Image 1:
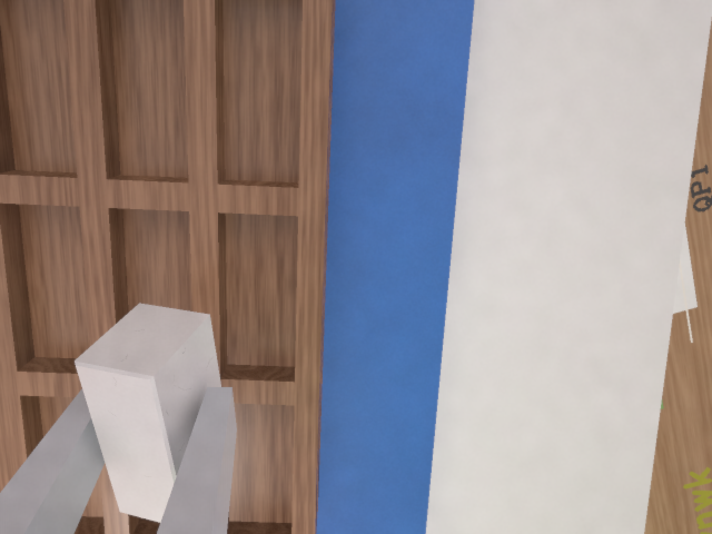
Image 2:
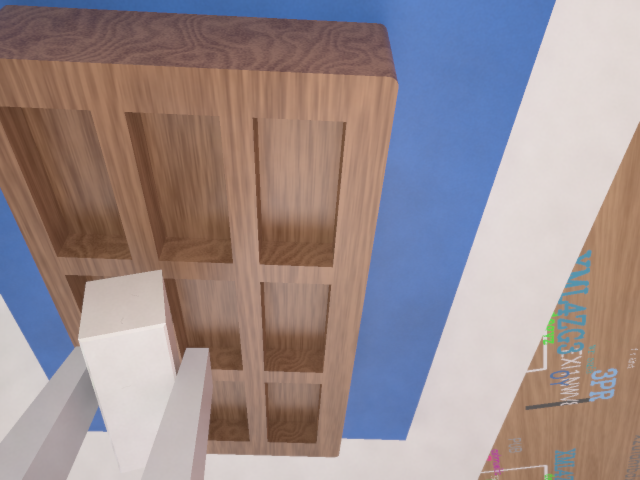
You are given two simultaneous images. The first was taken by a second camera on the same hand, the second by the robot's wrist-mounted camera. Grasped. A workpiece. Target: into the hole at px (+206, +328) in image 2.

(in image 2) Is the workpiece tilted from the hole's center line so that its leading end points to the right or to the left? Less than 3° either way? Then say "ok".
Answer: Left

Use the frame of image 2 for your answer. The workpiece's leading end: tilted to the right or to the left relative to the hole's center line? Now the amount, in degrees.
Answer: Left, 11.8°

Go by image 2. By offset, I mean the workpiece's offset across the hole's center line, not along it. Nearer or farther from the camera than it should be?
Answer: nearer

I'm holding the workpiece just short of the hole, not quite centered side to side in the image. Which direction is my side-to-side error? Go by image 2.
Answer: Leftward.

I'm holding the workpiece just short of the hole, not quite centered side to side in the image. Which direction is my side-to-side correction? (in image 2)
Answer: Rightward.

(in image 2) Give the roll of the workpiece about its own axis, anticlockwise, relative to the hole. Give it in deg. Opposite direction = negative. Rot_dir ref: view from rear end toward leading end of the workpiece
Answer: 1.6

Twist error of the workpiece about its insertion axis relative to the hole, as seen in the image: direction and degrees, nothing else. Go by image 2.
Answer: counterclockwise 1.6°

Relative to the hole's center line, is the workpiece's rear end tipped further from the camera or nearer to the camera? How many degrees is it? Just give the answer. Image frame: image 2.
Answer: Nearer, 18.3°

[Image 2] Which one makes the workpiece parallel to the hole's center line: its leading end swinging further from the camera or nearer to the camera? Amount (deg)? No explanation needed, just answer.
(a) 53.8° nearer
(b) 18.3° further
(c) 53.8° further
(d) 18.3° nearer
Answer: d
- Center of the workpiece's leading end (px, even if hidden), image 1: [189, 383]
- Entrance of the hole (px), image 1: [152, 296]
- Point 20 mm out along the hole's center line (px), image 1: [128, 320]
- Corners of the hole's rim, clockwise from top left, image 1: [108, 207], [189, 211], [194, 378], [119, 375]
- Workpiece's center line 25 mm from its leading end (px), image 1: [135, 450]
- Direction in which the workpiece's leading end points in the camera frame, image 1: [0.28, -0.47, 0.84]
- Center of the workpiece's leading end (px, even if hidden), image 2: [140, 341]
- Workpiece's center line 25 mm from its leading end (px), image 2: [141, 403]
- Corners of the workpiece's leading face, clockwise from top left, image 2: [89, 282], [159, 270], [183, 391], [123, 404]
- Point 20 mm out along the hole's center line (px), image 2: [197, 379]
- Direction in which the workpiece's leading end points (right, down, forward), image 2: [-0.28, -0.48, 0.83]
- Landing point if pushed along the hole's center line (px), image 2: [154, 294]
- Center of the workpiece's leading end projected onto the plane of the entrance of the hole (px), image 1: [205, 354]

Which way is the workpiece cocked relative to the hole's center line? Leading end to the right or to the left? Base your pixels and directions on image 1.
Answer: Right

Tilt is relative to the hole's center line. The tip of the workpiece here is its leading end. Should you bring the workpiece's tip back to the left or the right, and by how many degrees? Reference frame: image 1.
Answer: The left, 16.9°
